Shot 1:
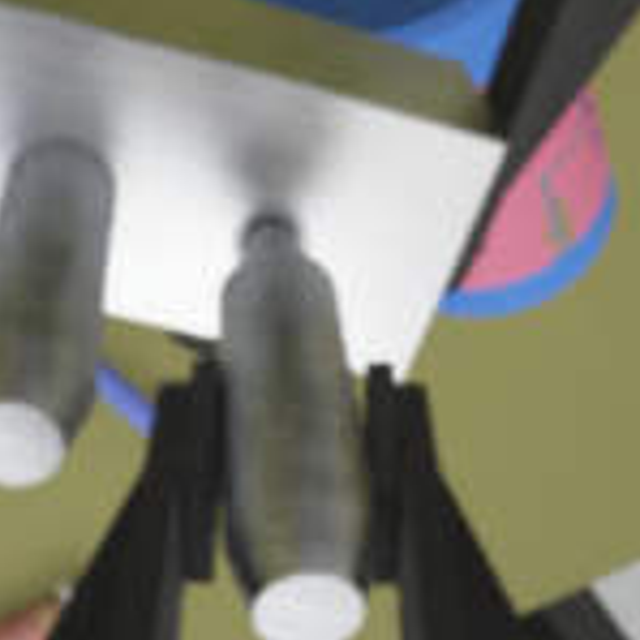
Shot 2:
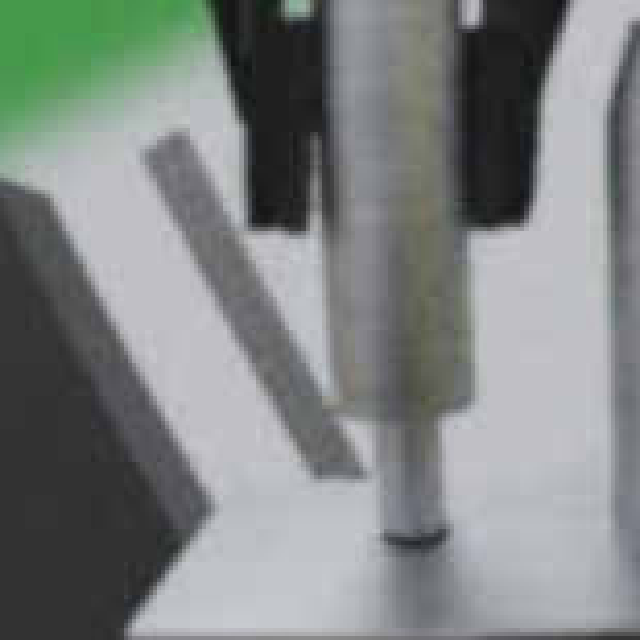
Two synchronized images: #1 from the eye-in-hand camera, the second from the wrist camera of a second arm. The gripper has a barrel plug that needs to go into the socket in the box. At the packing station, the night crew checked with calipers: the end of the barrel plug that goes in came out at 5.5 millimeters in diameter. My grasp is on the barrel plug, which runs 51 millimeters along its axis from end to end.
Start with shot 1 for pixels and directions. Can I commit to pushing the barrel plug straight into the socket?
Yes. It's lined up and straight, so push it straight in.
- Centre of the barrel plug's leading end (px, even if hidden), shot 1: (272, 243)
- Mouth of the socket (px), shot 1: (270, 243)
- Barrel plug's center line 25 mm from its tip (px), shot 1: (286, 389)
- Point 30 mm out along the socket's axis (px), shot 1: (291, 427)
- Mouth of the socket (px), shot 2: (415, 533)
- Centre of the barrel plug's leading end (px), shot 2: (414, 532)
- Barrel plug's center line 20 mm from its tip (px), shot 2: (398, 288)
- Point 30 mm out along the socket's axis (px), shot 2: (390, 158)
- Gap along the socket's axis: 0 mm
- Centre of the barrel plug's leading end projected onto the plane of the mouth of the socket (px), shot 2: (414, 534)
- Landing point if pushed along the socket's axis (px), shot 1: (271, 242)
